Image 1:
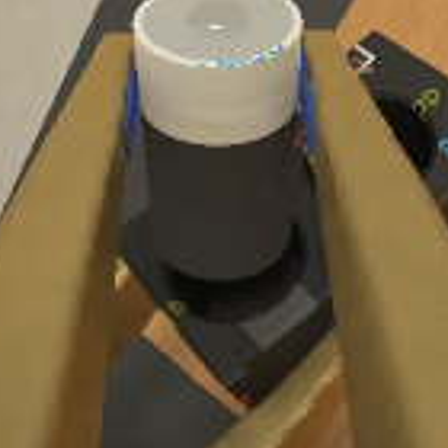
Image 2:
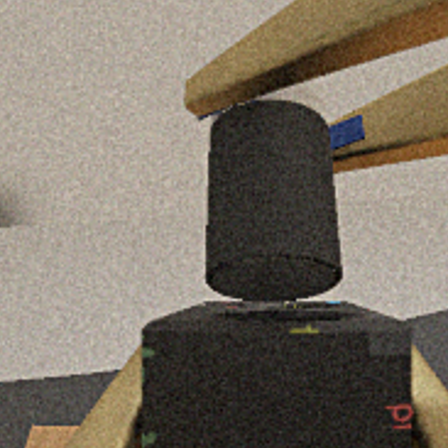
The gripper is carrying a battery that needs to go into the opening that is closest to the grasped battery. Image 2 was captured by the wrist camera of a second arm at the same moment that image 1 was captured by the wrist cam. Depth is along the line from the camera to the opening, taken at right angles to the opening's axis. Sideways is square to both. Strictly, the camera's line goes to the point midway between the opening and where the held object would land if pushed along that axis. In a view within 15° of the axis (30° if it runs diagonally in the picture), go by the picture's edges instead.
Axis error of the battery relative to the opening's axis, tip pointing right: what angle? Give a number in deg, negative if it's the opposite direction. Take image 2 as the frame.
2
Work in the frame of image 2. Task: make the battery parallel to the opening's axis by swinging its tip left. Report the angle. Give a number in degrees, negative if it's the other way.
2
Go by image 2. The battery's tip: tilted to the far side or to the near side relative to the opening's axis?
Near side
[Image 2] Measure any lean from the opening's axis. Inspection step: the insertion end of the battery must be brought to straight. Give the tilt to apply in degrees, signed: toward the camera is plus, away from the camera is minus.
-21°
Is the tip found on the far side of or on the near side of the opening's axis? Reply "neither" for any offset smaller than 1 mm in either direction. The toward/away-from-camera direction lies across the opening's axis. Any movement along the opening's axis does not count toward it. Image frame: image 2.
Far side
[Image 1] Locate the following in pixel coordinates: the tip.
(221, 229)
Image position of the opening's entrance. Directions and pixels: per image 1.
(233, 257)
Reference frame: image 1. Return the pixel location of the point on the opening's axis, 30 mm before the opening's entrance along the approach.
(194, 198)
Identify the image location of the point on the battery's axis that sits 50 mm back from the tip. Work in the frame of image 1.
(218, 63)
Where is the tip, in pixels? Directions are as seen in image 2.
(274, 282)
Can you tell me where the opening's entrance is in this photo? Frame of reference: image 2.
(289, 315)
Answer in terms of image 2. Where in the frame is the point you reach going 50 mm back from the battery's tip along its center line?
(268, 113)
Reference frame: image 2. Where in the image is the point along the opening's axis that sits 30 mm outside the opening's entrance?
(289, 189)
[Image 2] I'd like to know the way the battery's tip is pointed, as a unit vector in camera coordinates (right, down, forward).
[0.03, 0.84, -0.53]
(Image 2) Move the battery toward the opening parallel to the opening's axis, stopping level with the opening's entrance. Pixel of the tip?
(274, 315)
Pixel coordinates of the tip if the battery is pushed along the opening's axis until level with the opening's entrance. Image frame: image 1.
(230, 243)
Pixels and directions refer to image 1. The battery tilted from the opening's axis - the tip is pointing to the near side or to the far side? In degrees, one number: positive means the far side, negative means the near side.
-5
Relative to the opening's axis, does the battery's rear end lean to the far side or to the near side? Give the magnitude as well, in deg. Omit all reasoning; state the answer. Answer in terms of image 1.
Far side, 5 degrees
